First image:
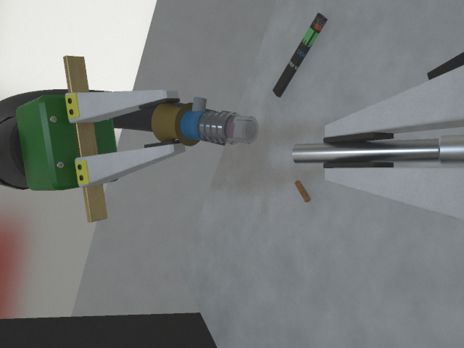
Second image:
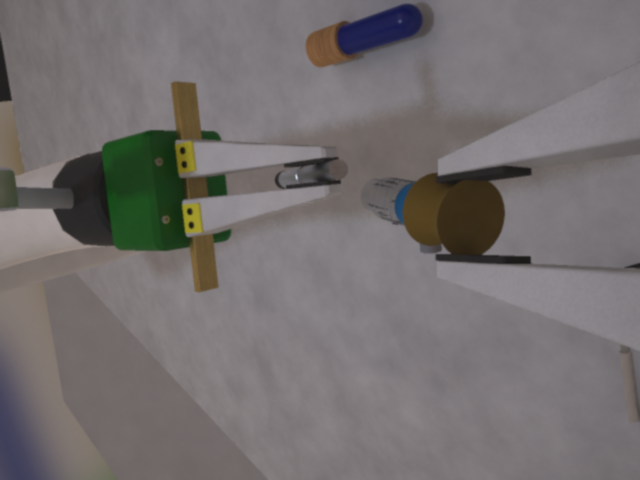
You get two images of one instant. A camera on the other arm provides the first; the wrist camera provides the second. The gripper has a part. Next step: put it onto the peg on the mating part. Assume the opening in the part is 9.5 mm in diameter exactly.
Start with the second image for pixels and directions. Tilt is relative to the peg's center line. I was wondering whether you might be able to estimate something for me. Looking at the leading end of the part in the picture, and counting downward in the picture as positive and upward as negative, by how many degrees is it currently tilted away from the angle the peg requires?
-8°
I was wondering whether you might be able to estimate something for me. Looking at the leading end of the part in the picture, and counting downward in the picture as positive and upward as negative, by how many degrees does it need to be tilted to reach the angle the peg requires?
+8°
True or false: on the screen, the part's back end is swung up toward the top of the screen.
False
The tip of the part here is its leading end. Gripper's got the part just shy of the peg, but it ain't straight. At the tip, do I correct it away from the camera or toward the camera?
Away
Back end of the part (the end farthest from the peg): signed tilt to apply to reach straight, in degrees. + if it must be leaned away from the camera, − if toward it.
-5°
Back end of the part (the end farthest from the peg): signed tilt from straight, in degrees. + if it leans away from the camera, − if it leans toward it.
5°
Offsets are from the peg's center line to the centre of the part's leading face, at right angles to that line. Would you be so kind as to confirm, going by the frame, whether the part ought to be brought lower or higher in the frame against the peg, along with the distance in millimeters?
Higher, 13 mm
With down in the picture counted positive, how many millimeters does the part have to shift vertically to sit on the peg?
-13 mm
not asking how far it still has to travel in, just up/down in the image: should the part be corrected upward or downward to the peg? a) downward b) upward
b
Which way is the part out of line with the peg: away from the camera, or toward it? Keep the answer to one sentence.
It is out of line away from the camera.
